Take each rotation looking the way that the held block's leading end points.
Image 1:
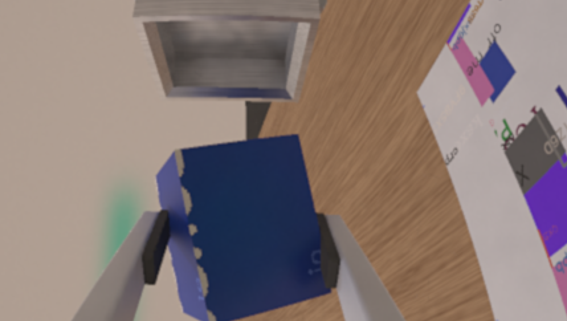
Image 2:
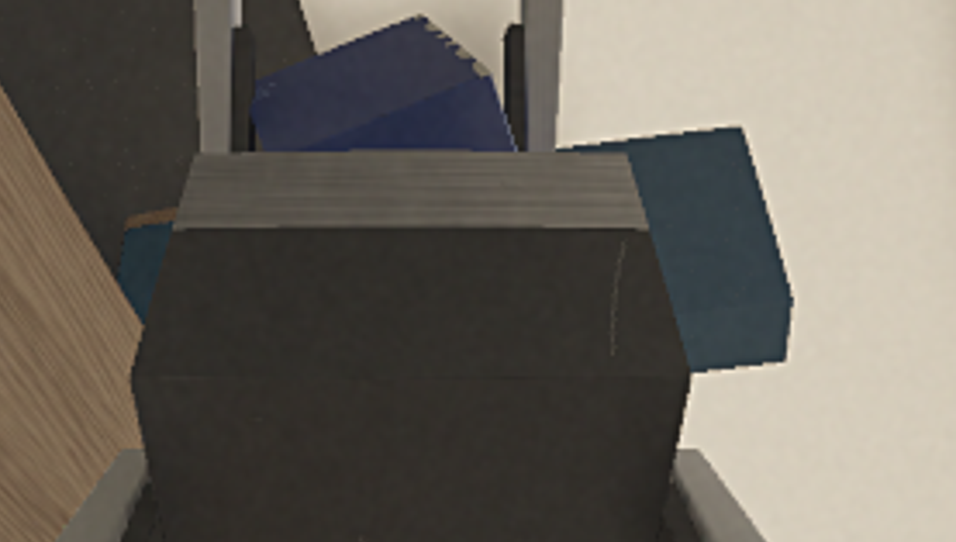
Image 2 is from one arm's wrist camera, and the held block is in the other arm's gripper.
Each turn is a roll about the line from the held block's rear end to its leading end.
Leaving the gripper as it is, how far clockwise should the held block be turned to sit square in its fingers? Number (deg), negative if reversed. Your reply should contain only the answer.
-19
